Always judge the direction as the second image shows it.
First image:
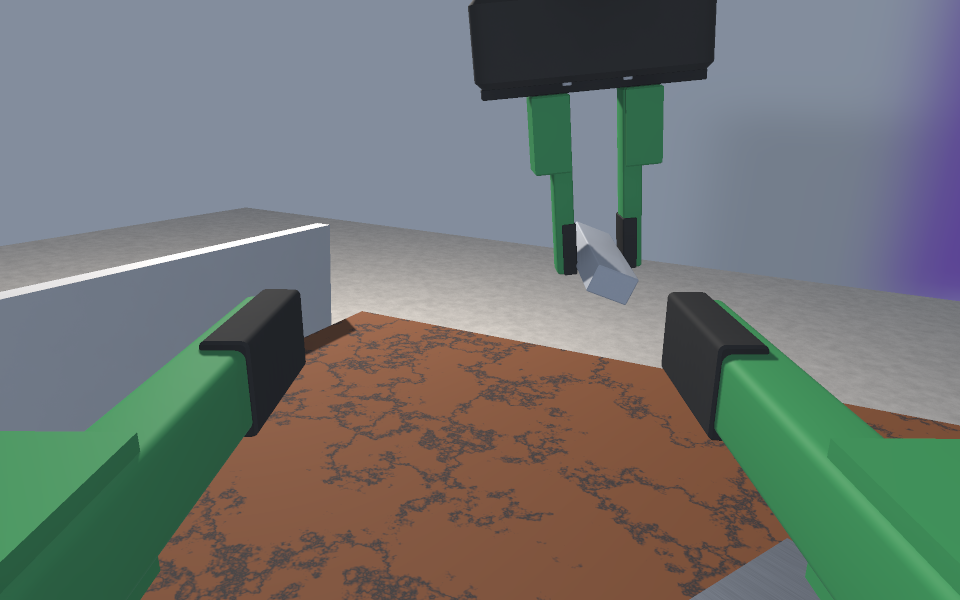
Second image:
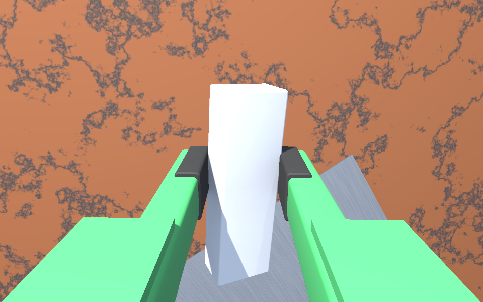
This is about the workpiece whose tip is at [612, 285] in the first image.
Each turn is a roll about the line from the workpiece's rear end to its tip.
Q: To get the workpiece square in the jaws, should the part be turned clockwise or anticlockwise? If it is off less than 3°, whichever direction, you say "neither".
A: clockwise
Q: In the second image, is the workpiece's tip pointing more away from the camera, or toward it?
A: away
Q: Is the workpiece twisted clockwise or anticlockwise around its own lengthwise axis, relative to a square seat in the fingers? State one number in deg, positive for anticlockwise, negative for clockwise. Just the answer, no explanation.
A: 27
